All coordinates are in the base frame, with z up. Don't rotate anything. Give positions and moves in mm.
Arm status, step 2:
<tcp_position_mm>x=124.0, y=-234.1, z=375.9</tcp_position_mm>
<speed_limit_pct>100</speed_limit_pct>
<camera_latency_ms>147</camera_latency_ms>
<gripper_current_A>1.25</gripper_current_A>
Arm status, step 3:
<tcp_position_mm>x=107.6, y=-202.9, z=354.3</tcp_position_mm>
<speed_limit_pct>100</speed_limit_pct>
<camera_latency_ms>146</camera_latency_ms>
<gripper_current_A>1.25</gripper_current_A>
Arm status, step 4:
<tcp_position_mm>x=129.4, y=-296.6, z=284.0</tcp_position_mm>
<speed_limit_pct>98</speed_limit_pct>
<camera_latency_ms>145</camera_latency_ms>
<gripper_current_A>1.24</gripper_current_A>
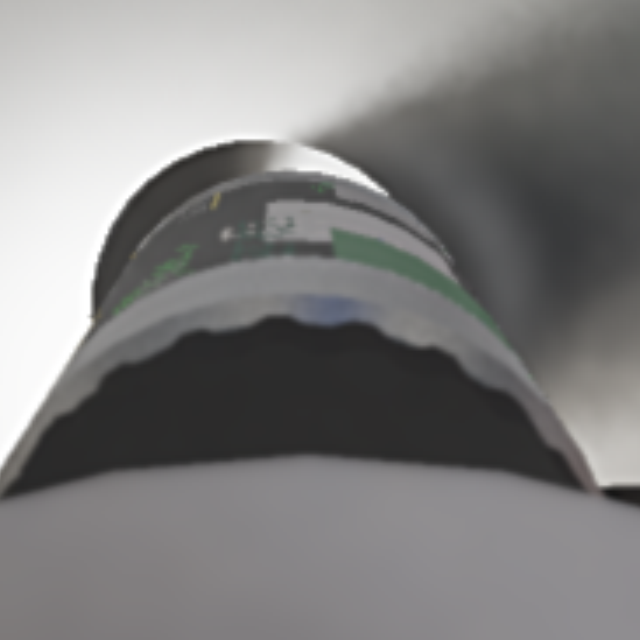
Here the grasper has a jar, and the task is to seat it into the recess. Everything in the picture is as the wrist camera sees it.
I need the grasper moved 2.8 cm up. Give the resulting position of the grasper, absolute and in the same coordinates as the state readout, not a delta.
x=129.4, y=-296.6, z=312.0
